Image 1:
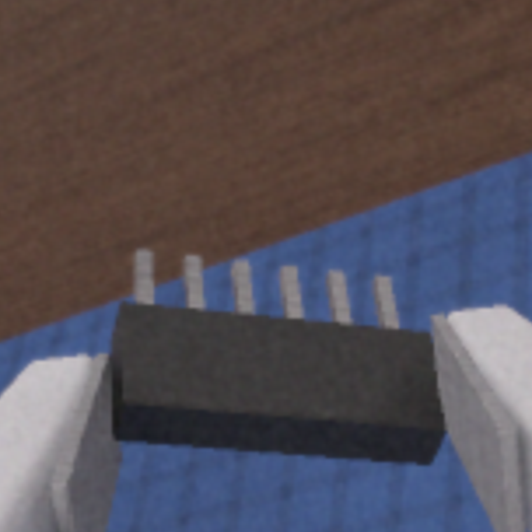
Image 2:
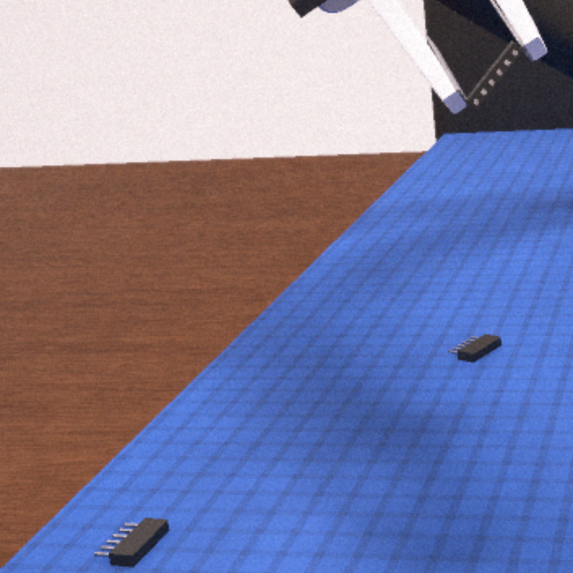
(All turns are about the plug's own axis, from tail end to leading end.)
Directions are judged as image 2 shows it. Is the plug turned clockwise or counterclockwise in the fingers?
counterclockwise
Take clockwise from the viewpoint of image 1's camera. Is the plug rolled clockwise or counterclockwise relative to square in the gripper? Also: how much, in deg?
18 degrees clockwise
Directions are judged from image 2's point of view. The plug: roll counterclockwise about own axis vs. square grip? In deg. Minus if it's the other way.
18
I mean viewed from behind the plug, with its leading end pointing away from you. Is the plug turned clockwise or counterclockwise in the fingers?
clockwise
